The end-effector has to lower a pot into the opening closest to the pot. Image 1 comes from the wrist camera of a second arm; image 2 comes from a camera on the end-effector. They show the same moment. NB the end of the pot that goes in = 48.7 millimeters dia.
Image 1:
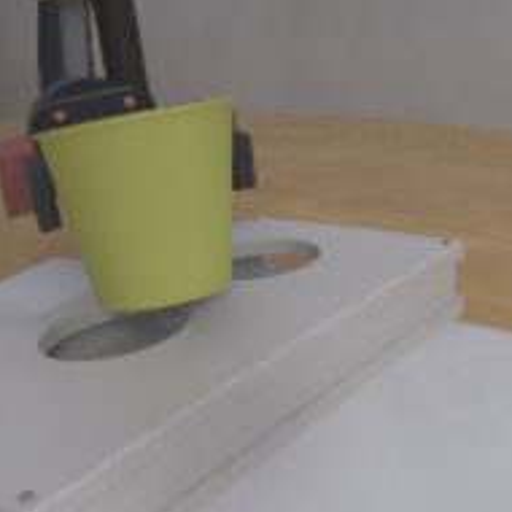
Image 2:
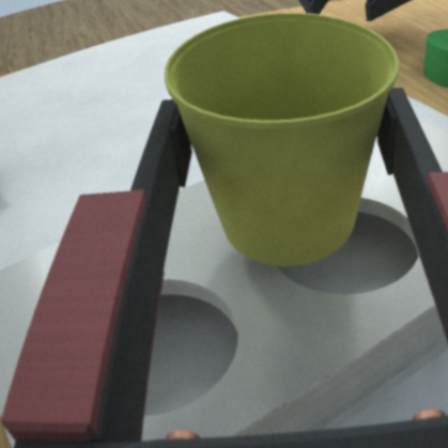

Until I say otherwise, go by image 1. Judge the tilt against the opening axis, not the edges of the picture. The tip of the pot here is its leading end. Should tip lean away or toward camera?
away

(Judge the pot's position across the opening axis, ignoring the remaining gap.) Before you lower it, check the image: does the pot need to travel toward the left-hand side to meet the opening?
Yes

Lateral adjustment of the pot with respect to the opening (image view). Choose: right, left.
Left

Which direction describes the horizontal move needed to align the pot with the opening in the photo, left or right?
Left
